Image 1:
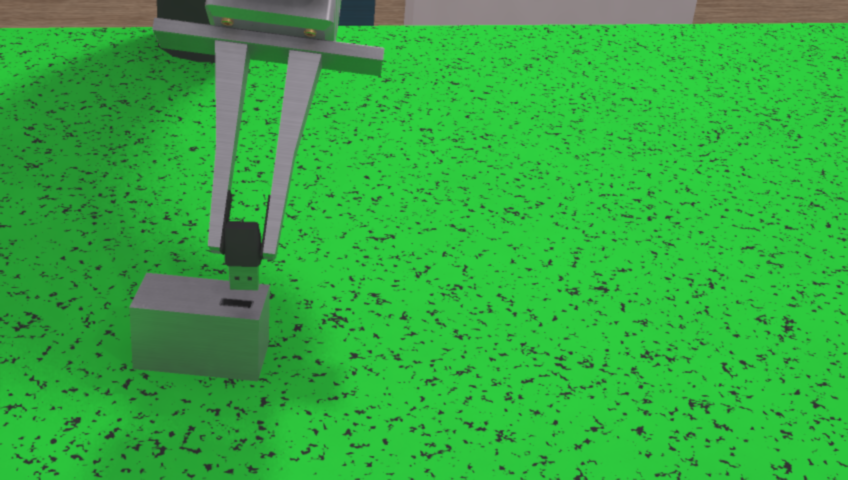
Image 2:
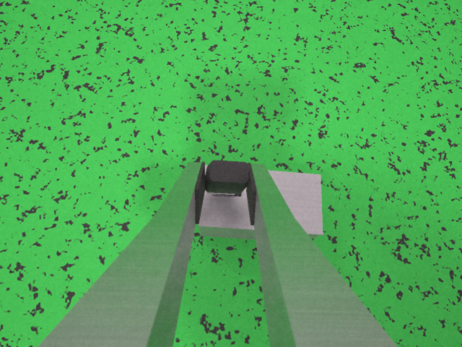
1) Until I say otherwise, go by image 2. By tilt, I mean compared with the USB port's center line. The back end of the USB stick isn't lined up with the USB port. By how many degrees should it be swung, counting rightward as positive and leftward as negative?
-4°
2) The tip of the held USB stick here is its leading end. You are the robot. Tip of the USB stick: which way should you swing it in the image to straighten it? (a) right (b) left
a
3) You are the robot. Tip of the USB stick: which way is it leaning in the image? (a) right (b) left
b
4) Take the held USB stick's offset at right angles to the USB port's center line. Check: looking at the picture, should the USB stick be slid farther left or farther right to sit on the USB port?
Farther right
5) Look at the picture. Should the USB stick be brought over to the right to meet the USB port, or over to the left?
right
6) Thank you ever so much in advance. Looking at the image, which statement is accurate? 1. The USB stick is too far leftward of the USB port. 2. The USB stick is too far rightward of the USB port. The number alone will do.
1
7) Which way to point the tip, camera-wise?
Toward the camera.
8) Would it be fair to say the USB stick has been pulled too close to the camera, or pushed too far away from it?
pulled
